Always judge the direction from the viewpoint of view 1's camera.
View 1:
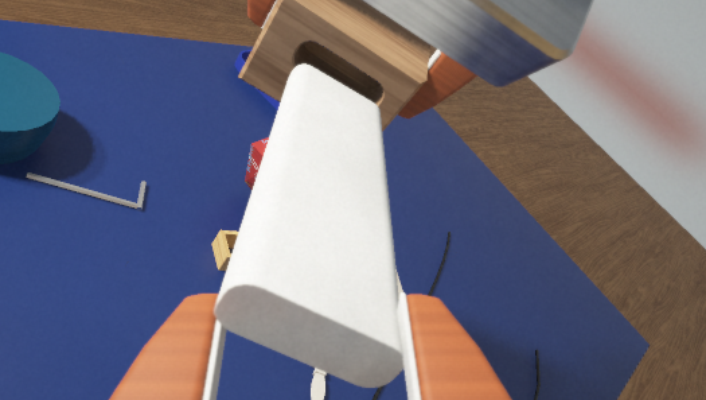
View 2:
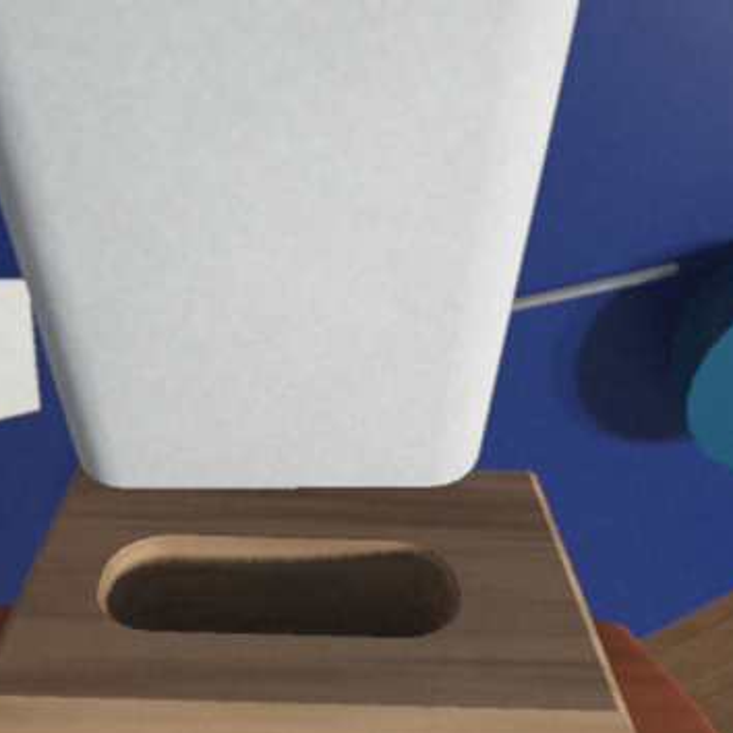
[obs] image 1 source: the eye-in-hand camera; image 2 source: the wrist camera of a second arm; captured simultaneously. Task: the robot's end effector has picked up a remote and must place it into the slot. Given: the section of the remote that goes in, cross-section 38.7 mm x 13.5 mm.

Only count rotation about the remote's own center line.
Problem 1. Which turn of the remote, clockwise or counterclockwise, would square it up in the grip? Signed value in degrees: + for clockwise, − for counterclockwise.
-29
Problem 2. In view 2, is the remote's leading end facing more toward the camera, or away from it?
Away
